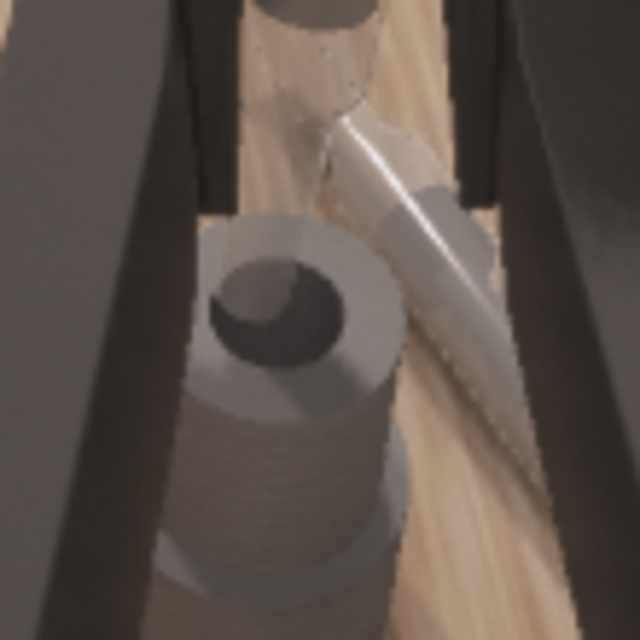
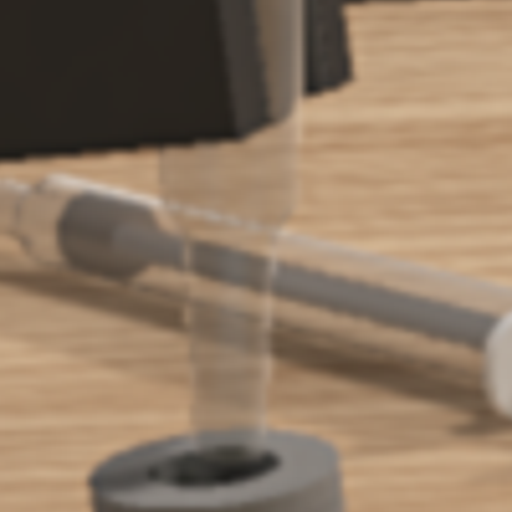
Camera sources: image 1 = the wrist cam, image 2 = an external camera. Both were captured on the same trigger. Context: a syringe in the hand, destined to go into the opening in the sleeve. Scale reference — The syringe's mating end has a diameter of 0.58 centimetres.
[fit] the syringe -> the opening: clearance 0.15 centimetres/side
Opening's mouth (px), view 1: (277,312)
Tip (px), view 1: (252,296)
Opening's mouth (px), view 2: (214,467)
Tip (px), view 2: (229,448)
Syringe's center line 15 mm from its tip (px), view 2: (229,240)
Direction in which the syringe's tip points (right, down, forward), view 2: [-0.10, 0.90, 0.42]
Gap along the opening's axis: 0.8 mm
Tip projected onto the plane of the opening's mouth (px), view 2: (230,458)
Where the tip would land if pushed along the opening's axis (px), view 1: (251,303)
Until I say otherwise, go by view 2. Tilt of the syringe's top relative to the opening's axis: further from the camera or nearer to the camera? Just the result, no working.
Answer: Nearer
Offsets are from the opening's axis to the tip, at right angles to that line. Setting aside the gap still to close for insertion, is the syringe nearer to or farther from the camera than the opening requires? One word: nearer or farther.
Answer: farther
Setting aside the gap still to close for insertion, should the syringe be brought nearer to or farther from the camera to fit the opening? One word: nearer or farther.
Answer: nearer
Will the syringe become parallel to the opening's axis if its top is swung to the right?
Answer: No
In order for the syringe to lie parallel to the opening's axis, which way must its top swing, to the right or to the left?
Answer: Left
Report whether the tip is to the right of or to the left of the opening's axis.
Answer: Right
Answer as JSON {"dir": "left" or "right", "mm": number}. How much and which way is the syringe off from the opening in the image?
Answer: {"dir": "right", "mm": 1.1}
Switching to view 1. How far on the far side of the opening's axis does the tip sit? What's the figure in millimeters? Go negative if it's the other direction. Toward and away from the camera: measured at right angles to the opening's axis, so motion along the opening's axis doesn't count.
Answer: 0.5
